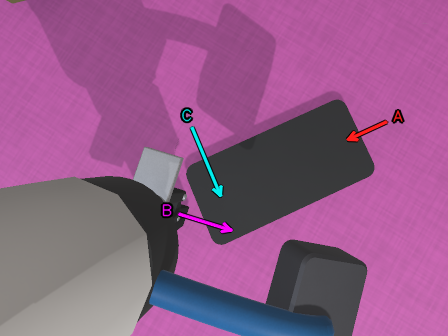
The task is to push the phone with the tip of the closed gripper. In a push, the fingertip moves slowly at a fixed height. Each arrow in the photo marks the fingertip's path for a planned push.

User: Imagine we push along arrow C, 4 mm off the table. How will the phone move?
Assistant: It slides, and turns counterclockwise by about 25° (seen from above).

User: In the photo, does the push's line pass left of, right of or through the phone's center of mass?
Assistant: Left of it

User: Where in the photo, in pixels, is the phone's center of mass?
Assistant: (280, 170)

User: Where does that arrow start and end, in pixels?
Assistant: From (192, 128) to (220, 195)
